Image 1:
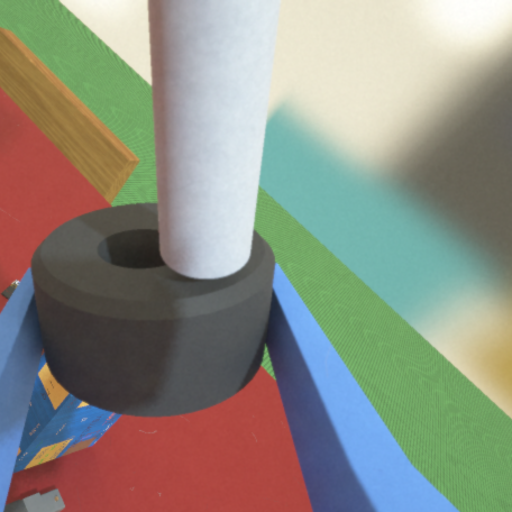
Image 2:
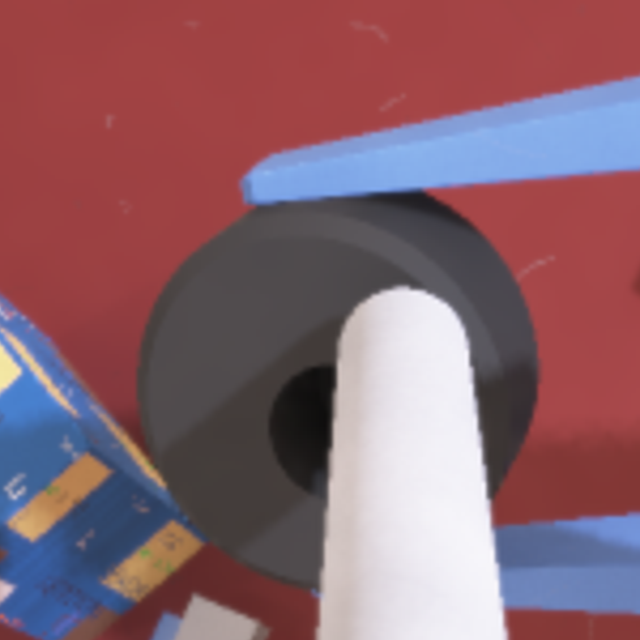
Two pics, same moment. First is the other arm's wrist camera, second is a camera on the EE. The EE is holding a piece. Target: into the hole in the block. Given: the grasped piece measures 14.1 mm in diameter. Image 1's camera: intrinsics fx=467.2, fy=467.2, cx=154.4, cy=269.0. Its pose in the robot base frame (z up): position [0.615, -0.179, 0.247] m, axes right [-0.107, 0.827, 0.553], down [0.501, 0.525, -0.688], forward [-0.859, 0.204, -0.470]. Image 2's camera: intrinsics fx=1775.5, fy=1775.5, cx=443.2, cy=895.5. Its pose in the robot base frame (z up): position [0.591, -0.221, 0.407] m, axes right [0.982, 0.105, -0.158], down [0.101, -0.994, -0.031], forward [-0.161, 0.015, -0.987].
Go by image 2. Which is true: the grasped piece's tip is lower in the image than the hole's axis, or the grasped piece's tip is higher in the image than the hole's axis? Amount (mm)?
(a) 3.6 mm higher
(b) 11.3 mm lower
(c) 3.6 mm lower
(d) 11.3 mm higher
d
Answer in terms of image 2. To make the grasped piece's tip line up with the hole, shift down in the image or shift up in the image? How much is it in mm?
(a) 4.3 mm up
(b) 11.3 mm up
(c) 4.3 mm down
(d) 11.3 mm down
d
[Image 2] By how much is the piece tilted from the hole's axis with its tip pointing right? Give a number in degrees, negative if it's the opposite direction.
-14.0
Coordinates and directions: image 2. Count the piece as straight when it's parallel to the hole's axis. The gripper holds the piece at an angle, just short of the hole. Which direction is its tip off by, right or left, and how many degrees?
Left, 14.0 degrees
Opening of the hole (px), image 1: x=142, y=247
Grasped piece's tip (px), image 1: x=204, y=247
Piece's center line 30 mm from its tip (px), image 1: x=211, y=44
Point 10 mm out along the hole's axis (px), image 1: x=140, y=194
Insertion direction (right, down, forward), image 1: [0.01, 0.88, 0.48]
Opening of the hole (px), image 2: x=336, y=435
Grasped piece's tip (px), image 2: x=403, y=354
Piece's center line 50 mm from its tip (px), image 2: x=408, y=531
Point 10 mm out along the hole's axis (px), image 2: x=313, y=464
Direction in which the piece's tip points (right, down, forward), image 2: [-0.03, -0.56, 0.83]
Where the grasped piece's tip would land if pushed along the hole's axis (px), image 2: x=413, y=341
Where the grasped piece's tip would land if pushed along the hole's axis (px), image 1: x=203, y=274
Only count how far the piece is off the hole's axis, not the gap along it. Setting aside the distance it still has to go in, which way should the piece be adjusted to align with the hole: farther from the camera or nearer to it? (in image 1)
Farther
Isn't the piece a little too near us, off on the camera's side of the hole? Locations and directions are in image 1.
Yes
